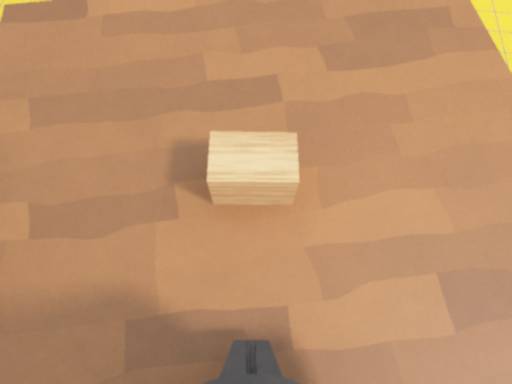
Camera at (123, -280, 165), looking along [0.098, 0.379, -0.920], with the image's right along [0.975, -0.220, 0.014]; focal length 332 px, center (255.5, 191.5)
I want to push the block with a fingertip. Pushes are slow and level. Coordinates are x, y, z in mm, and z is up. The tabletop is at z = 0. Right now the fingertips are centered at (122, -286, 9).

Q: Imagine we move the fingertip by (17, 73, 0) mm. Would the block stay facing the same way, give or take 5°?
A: Yes
